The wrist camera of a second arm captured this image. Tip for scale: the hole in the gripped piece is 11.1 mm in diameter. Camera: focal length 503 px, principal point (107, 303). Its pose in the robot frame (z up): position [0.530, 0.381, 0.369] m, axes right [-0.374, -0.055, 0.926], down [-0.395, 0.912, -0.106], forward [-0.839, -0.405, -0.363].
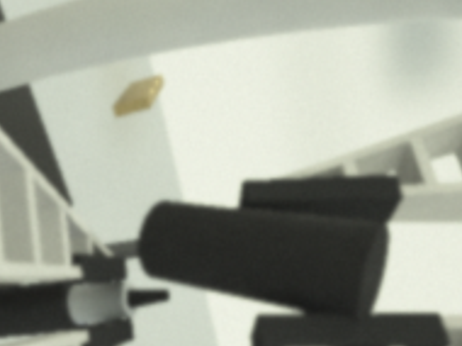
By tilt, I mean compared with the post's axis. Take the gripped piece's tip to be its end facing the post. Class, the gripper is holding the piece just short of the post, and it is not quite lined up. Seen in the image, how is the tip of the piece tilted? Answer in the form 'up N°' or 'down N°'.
up 16°

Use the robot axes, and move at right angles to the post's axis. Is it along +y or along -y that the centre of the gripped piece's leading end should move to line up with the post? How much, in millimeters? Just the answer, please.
0.3 mm +y

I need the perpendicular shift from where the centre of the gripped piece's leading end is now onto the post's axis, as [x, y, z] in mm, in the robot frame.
[-22.8, 0.3, 1.9]

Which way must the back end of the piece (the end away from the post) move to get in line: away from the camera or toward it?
Away from the camera

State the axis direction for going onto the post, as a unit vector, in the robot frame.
[-0.08, -0.05, -1.00]

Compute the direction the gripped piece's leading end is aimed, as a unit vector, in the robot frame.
[-0.13, -0.40, -0.91]

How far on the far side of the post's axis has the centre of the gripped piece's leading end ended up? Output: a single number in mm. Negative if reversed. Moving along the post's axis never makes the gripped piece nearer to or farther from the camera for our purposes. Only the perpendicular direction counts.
-19.9

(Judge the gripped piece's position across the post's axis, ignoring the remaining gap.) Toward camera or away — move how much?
19.9 mm away from the camera.
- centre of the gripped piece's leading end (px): (159, 239)
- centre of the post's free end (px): (167, 294)
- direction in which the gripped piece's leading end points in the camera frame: [-0.77, -0.21, 0.60]
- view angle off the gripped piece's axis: 57°
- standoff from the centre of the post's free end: 7.0 mm
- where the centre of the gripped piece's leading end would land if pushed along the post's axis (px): (125, 245)
